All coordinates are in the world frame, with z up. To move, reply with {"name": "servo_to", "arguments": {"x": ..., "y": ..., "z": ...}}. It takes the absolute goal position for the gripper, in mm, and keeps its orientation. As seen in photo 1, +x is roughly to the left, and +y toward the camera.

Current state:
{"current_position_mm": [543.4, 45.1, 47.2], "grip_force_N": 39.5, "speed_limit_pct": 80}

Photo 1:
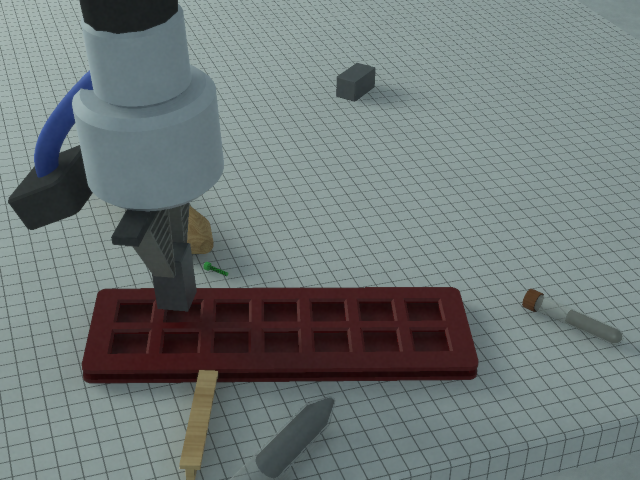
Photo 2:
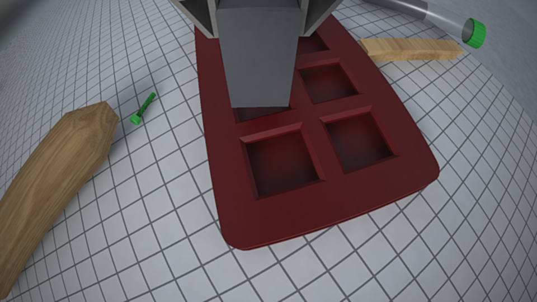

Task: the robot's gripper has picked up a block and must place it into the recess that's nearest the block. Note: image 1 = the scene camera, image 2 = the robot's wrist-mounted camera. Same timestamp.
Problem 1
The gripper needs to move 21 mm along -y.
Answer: {"name": "servo_to", "arguments": {"x": 543.4, "y": 24.1, "z": 47.2}}
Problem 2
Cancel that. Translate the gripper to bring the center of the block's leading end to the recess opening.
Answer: {"name": "servo_to", "arguments": {"x": 539.9, "y": 45.5, "z": 39.6}}
